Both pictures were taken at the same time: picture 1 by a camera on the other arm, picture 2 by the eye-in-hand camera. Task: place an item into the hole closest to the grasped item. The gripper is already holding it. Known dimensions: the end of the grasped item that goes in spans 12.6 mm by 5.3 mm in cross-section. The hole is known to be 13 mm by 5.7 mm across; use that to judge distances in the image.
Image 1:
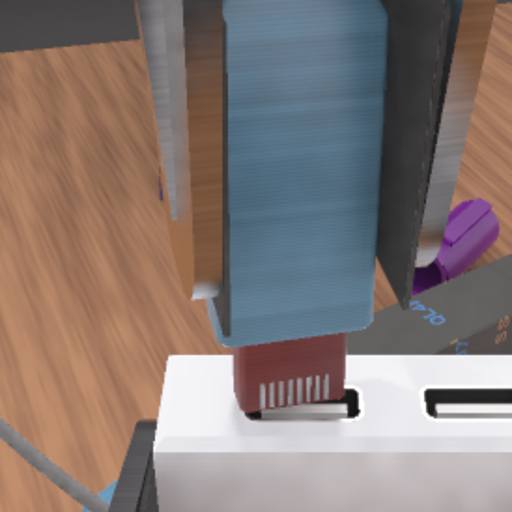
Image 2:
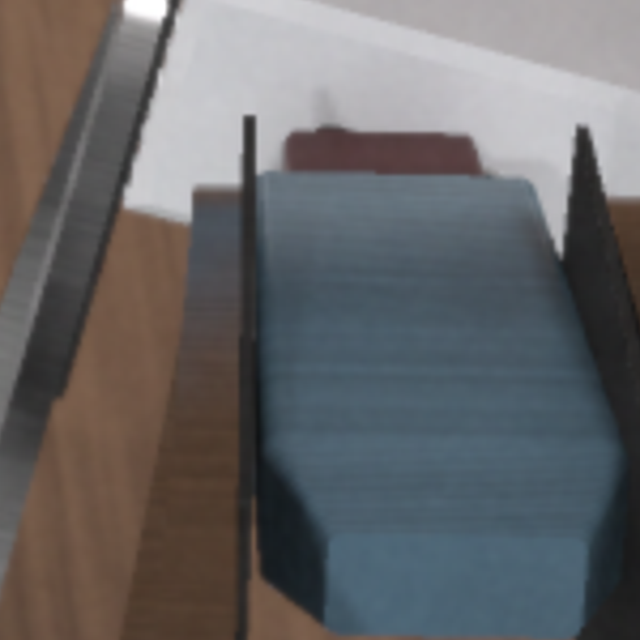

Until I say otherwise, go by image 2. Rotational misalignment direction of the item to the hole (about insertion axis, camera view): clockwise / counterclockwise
counterclockwise

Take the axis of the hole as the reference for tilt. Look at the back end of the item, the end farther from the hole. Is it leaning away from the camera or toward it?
Toward it

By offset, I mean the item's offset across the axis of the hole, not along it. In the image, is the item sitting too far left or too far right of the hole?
Left

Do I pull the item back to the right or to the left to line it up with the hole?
right

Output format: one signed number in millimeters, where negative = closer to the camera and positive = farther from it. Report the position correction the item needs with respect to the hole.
1.9

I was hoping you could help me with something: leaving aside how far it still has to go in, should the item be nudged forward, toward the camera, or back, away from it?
back

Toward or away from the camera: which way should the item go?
Away from the camera
